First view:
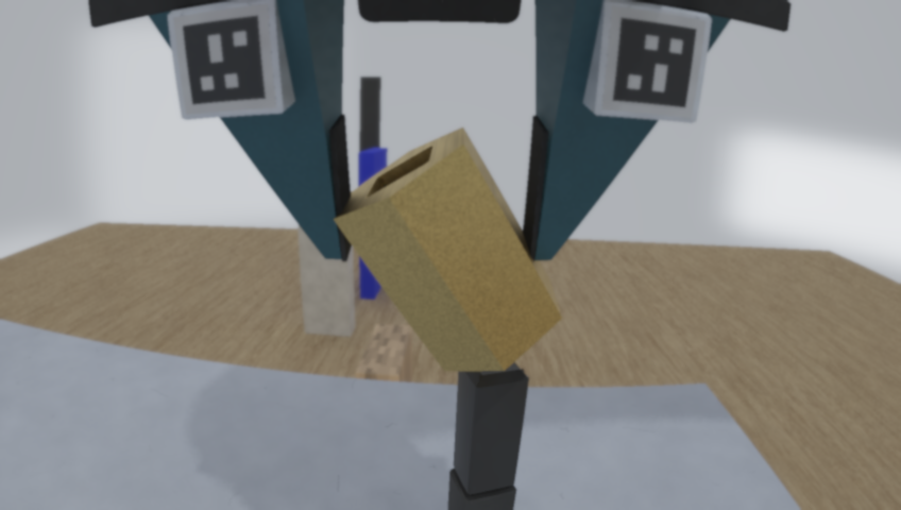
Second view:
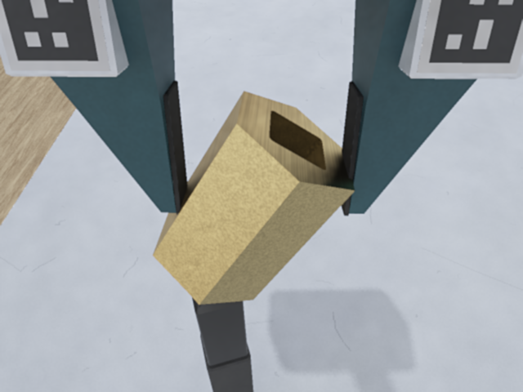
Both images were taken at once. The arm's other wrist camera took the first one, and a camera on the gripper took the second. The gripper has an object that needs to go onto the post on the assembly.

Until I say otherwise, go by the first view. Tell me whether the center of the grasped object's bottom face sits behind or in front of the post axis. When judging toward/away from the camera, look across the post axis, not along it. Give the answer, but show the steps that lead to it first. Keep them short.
The first view: lower end at x=500, y=325, post at x=493, y=362
The second view: lower end at x=208, y=256, post at x=214, y=284
Let g be the gap along the axis, d the offset away from the first view's camera, and s the offset to the right in the first view
s ≈ 0.7 mm
In the first view it looks 8.0 mm out along the axis: 0.88 g + 0.48 d = 8.0
In the second view it looks 7.0 mm out along the axis: 0.55 g - 0.78 d + 0.31 s = 7.0
Solving: g = 10.0 mm, d = -1.7 mm
=> in front
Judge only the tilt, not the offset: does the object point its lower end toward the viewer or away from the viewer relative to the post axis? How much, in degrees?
14 deg away
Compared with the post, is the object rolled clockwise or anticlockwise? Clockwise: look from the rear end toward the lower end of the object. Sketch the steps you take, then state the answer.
Across its lower end, its midline runs from x=446, y=350 to x=556, y=299
Matched to the post, that would run from x=449, y=362 to x=548, y=289
So it's rolled about 22° clockwise
=> clockwise
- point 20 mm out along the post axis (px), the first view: x=500, y=278
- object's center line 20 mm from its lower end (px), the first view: x=453, y=252
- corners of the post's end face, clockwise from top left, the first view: x=463, y=355, x=505, y=349, x=524, y=370, x=480, y=377
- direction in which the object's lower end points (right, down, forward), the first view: [0.51, 0.79, 0.33]
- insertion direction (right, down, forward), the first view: [-0.02, 0.97, 0.25]
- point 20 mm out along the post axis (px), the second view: x=205, y=236
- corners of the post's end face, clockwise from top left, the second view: x=191, y=273, x=229, y=263, x=238, y=296, x=198, y=306
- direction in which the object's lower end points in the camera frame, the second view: [-0.52, 0.68, 0.52]
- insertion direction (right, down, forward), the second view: [0.02, 0.70, 0.72]
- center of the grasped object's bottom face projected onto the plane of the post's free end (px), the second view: x=212, y=278
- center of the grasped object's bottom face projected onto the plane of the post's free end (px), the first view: x=496, y=366
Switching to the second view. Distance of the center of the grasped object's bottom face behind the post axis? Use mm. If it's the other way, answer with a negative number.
1.8
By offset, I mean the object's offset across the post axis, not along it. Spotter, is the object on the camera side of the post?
No
